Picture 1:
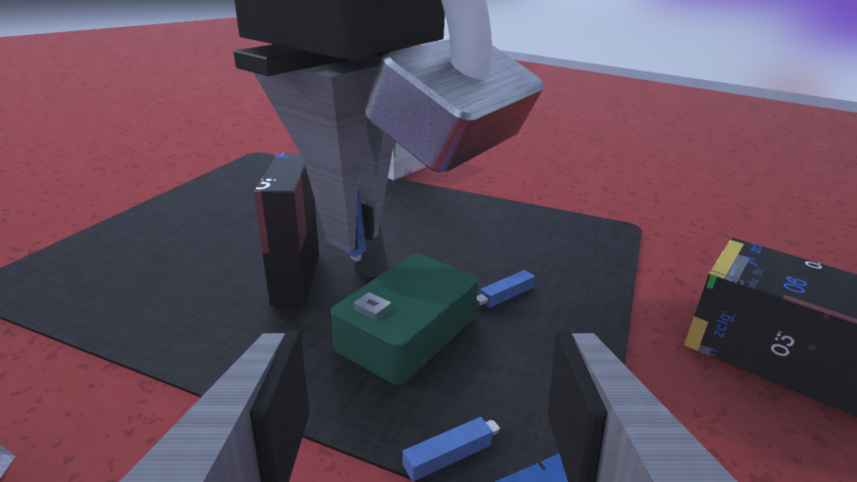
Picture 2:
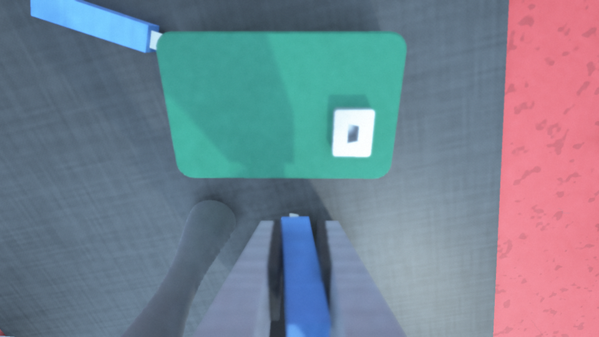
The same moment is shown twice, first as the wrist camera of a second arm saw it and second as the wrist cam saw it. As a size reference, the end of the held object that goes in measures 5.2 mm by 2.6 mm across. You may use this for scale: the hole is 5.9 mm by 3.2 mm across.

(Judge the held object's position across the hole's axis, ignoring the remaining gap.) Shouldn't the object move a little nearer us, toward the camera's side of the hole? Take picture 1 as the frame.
Yes

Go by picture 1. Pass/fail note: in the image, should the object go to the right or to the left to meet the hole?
To the right
